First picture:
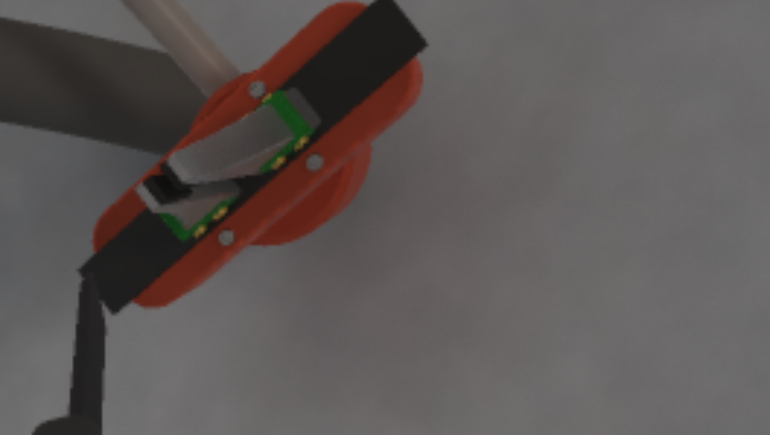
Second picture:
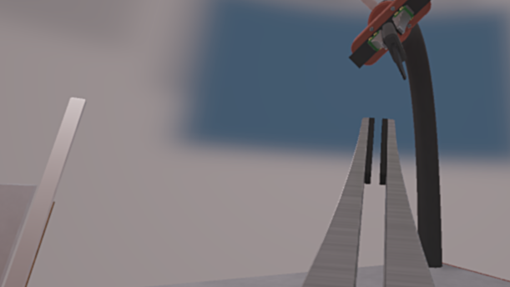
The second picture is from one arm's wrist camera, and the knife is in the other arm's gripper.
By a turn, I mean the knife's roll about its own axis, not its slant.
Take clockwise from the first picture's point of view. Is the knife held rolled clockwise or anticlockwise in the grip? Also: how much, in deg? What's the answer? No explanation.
19 deg anticlockwise
